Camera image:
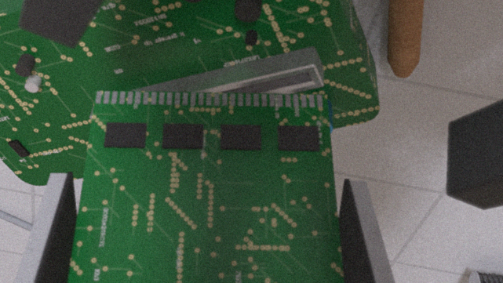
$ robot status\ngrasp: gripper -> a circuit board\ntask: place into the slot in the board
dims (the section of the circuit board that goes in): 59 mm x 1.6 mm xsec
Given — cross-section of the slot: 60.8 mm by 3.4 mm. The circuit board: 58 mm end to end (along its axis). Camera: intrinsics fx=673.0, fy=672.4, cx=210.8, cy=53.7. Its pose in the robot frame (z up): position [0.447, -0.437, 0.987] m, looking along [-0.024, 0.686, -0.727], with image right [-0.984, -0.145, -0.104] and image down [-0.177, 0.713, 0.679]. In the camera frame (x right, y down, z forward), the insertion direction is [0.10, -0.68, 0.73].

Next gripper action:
Tilt the circuit board's rear end 5.7 degrees to the left and 10.8 degrees toward the viewer, pivoting on its leading end. Turn it 24.1 degrees anticlockwise, as seen from its rear end. Move the circuit board 2 mm to the left and 7 mm away from the viewer. Then slide it straight in.
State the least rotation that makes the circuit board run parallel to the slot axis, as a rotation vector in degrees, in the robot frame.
[11, 6, 0]
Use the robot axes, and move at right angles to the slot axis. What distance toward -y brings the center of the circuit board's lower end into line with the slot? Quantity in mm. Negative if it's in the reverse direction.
-7
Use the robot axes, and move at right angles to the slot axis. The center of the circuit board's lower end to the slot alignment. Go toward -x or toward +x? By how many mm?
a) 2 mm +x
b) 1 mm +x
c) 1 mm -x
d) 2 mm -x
a
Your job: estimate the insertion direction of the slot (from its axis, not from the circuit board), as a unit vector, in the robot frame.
[0.00, 0.00, -1.00]
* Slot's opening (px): (200, 103)
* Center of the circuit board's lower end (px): (211, 93)
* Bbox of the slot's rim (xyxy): [99, 73, 312, 128]
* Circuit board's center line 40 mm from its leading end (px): (206, 246)
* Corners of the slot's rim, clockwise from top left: (99, 121), (308, 73), (312, 83), (105, 128)
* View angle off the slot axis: 47.6 degrees
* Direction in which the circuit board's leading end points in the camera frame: [0.02, -0.81, 0.58]
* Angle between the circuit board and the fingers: 24.8 degrees
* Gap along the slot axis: 3 mm
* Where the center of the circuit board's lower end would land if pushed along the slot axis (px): (212, 86)
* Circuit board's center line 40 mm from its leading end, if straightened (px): (191, 228)
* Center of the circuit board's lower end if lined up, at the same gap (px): (199, 110)
